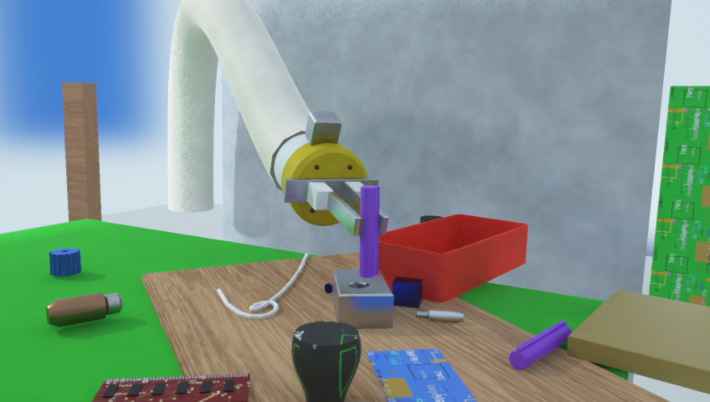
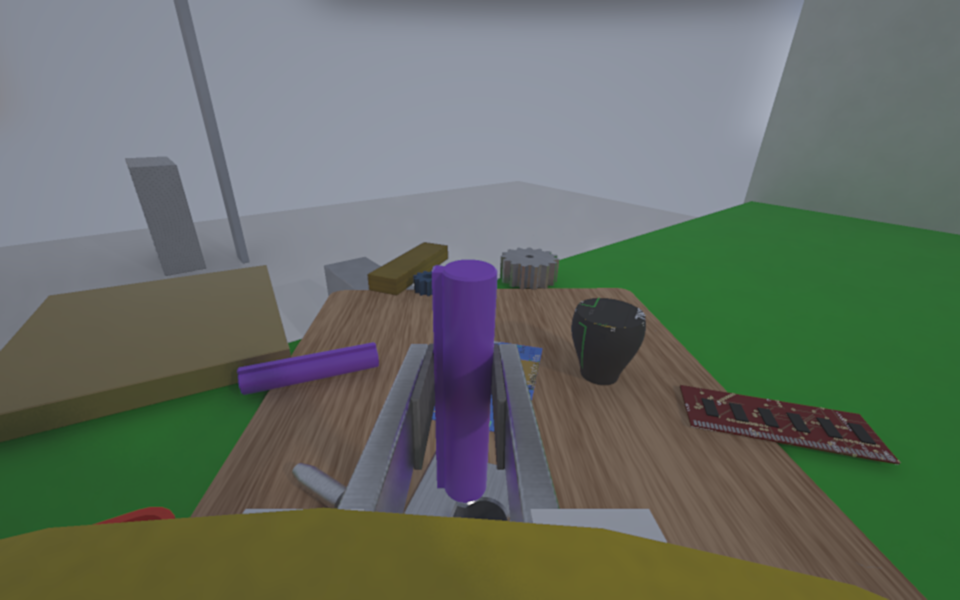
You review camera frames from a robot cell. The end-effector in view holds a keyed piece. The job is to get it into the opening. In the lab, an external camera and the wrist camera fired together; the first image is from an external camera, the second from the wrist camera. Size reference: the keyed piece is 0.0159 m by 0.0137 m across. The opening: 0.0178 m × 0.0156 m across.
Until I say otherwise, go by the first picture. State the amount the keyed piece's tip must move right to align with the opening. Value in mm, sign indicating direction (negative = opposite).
-7.7

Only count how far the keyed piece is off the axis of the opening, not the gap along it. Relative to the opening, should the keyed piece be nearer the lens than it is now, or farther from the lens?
Farther

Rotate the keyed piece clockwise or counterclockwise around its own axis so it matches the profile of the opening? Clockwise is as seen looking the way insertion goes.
Clockwise

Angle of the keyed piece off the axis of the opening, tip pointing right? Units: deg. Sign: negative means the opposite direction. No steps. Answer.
1
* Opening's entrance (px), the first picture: (357, 285)
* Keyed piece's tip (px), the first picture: (367, 275)
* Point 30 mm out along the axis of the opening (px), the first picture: (358, 250)
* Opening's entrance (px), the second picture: (483, 519)
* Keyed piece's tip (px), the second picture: (465, 485)
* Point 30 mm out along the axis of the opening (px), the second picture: (486, 450)
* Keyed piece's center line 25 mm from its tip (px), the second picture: (466, 426)
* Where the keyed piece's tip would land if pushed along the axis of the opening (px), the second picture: (465, 505)
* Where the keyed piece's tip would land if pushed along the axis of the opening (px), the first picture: (367, 286)
